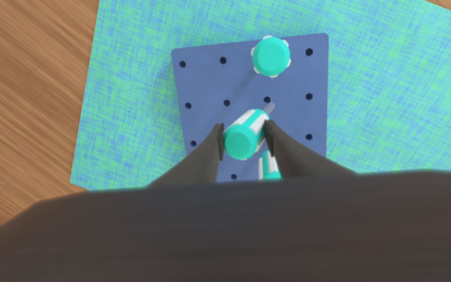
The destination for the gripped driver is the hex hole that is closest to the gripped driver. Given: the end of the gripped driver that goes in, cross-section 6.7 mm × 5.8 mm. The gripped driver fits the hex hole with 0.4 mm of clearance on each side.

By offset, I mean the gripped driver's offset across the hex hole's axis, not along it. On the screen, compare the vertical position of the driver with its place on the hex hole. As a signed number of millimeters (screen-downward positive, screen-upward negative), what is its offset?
+3.9 mm
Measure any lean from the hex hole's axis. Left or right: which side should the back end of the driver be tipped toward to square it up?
Right
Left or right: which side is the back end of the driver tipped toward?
Left
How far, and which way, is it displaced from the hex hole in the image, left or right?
4.1 mm right
